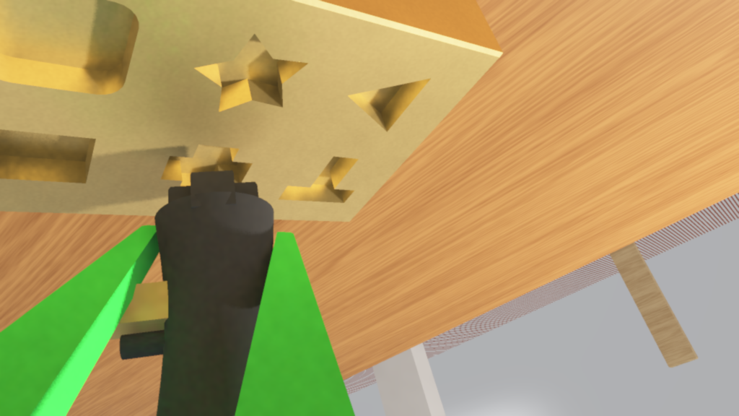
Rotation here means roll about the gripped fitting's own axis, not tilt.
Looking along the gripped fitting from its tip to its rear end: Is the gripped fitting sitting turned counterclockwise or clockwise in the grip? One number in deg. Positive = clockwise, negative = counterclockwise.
-4
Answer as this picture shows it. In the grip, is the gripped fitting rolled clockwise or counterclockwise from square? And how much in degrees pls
4° clockwise
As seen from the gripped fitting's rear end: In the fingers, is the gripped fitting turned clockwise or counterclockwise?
Clockwise
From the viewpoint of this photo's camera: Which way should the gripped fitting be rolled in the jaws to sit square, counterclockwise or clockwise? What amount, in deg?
4° counterclockwise
